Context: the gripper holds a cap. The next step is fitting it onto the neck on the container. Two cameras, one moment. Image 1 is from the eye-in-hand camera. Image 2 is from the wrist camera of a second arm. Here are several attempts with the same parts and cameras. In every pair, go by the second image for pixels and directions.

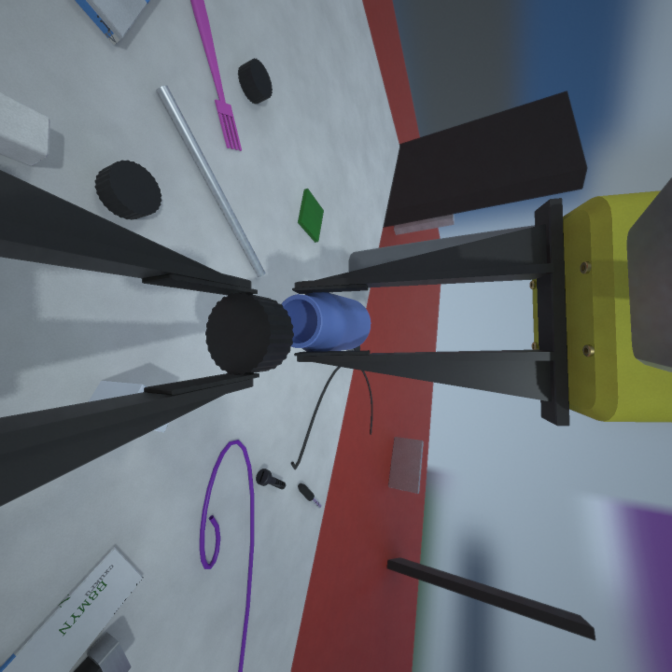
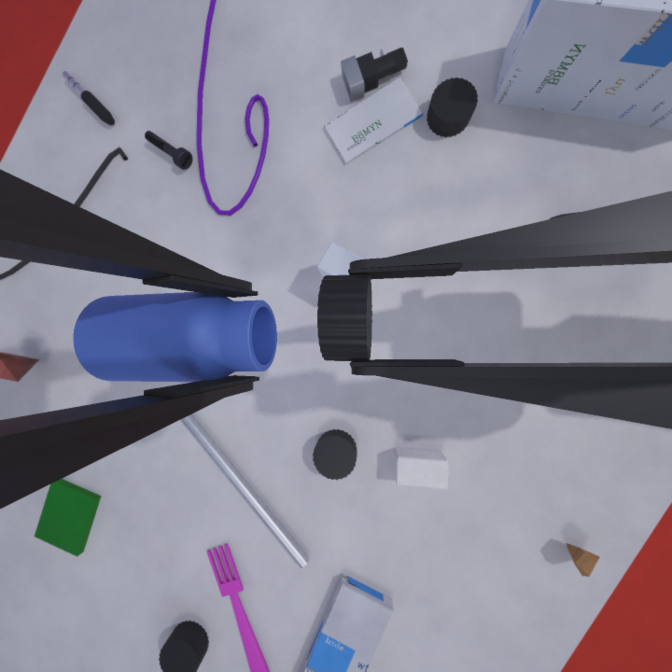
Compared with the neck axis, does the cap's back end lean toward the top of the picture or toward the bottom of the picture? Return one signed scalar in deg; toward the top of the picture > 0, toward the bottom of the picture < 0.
-1.5
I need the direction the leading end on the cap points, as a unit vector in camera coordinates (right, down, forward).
[-0.98, -0.01, 0.18]

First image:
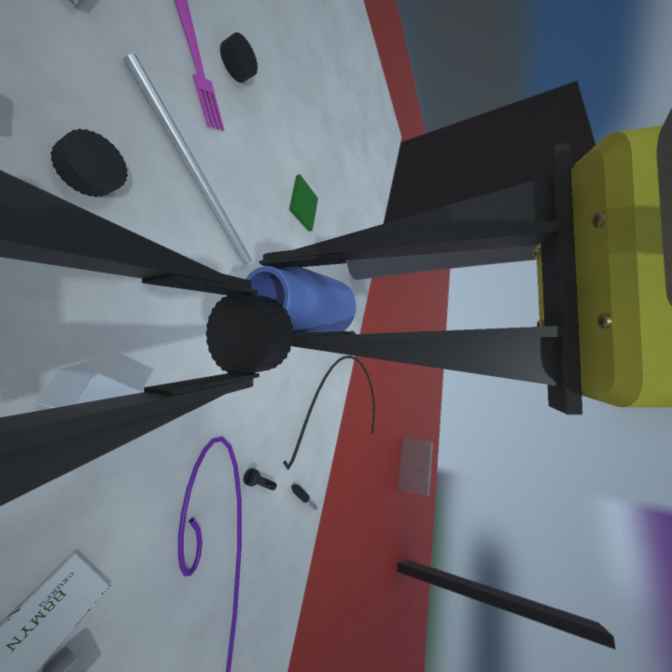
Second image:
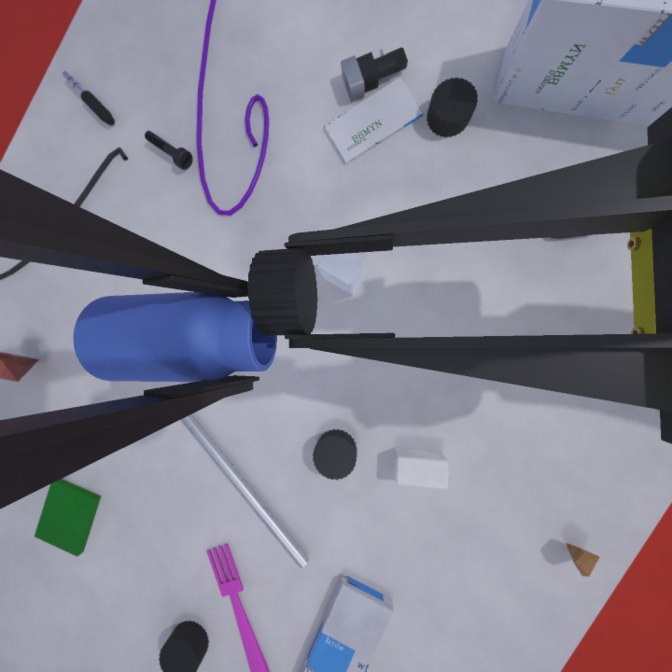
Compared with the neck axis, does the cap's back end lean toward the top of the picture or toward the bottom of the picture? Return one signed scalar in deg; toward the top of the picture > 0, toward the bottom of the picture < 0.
0.0
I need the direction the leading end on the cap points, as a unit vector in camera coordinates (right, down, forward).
[-0.98, 0.02, 0.18]

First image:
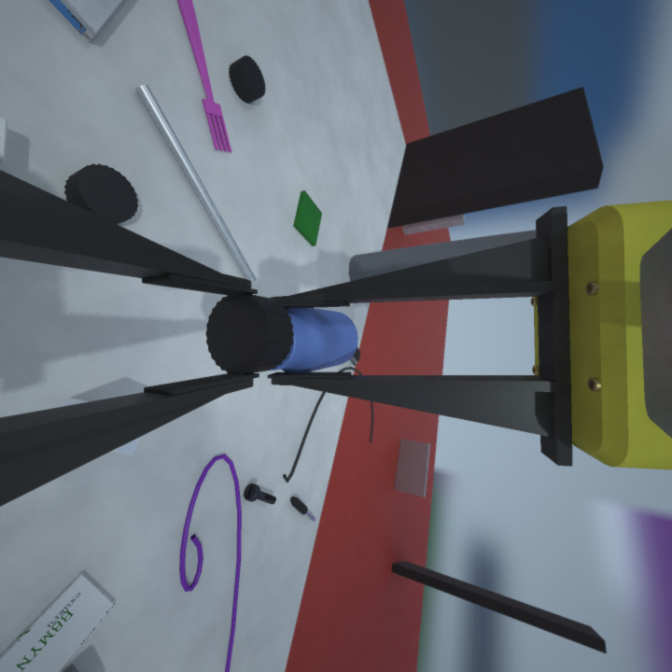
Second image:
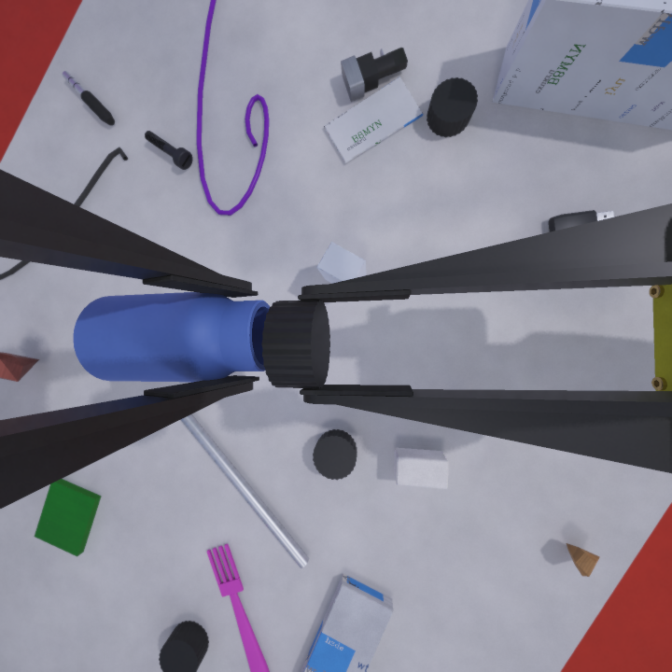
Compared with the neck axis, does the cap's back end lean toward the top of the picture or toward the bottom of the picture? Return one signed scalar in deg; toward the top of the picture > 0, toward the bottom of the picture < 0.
-0.8
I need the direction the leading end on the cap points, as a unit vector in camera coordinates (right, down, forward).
[-0.98, 0.00, 0.18]

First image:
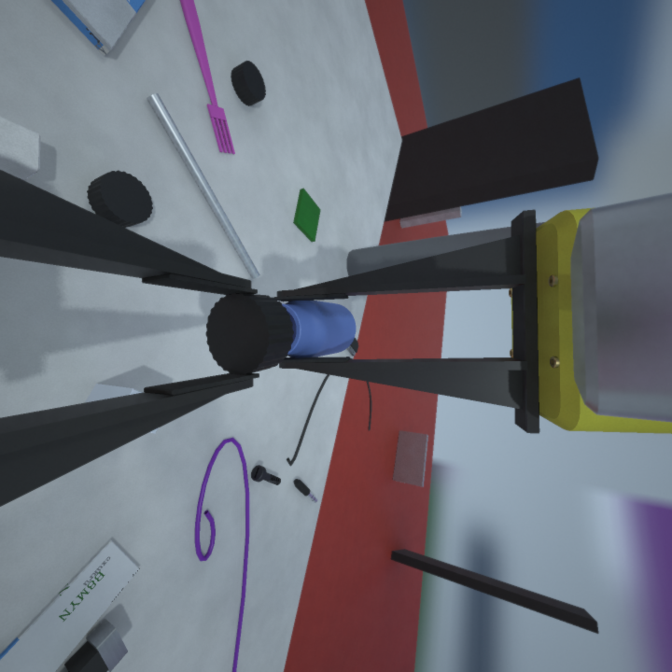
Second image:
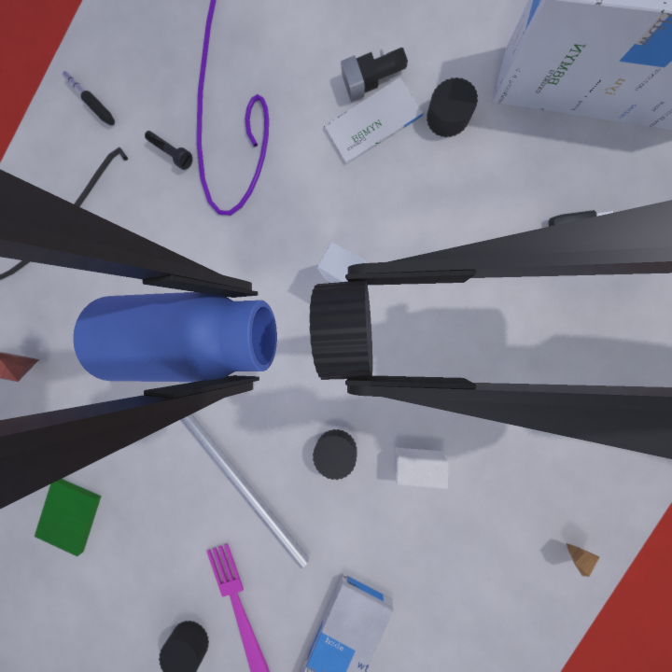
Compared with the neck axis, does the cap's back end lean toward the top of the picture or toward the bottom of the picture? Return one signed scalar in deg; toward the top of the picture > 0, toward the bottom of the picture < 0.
2.2
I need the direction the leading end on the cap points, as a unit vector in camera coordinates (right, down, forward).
[-0.98, 0.06, 0.17]

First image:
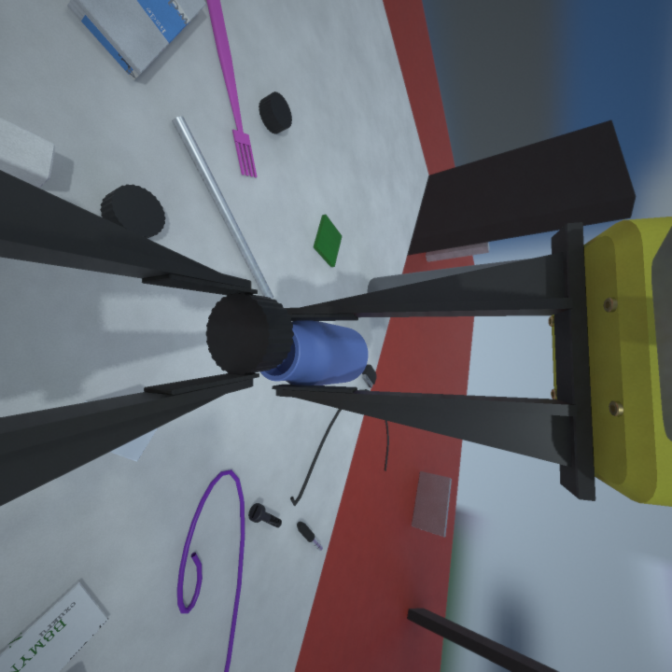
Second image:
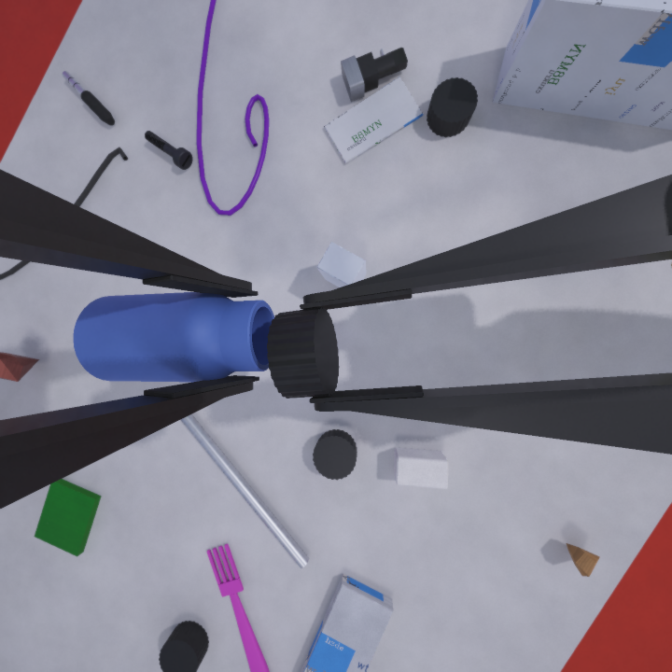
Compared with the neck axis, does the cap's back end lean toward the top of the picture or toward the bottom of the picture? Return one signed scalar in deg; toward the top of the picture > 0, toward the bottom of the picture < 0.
5.1
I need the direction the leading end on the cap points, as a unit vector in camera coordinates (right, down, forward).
[-0.96, 0.11, 0.25]

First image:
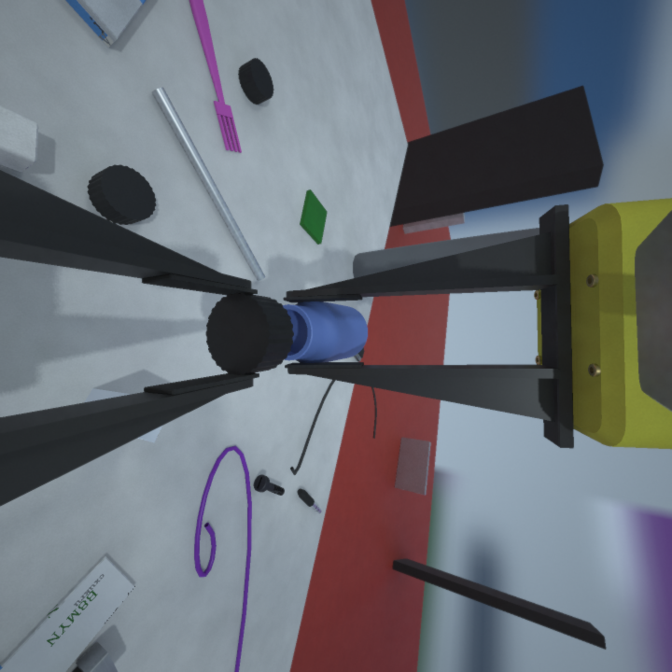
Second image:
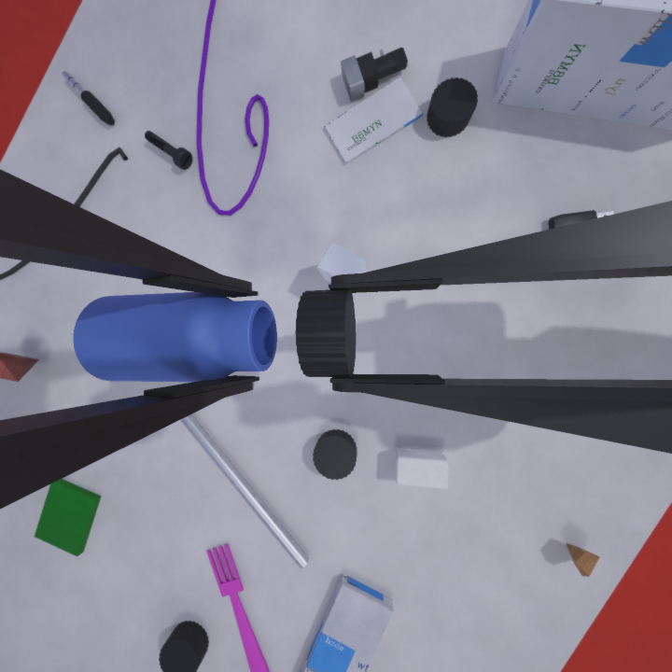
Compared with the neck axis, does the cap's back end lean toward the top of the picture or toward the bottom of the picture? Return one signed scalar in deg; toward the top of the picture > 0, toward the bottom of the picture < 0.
0.0
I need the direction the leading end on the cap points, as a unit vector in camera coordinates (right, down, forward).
[-0.98, 0.02, 0.18]
